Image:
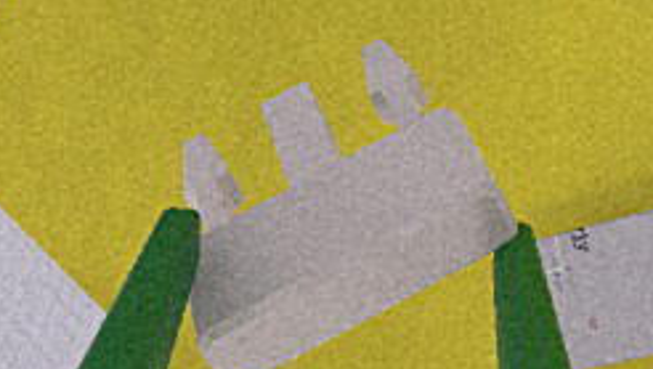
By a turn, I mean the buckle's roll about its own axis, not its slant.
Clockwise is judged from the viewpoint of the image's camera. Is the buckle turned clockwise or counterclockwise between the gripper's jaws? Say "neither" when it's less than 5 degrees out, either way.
counterclockwise
